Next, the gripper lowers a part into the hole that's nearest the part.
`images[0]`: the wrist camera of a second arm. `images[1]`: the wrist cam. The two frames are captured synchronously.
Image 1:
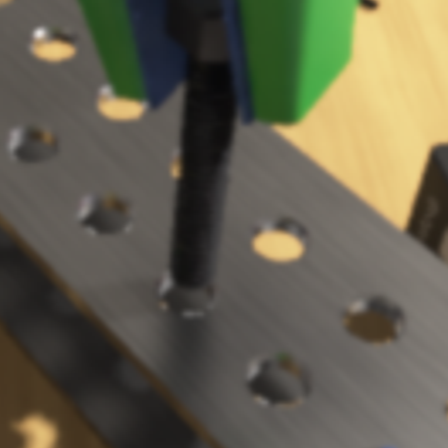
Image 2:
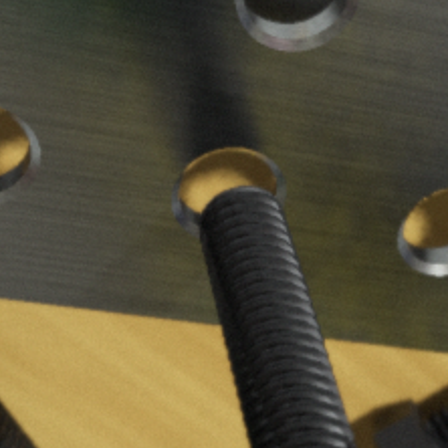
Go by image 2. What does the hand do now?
It's lined up and straight, so guide it straight in.
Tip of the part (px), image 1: [192, 274]
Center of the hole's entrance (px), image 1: [187, 290]
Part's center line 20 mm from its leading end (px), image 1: [201, 184]
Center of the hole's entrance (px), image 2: [229, 197]
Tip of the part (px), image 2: [240, 219]
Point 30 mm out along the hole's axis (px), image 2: [289, 424]
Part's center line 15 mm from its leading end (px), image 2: [269, 327]
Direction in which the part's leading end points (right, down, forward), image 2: [-0.21, -0.66, 0.72]
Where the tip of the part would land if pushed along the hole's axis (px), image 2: [233, 193]
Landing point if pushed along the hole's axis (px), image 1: [190, 290]
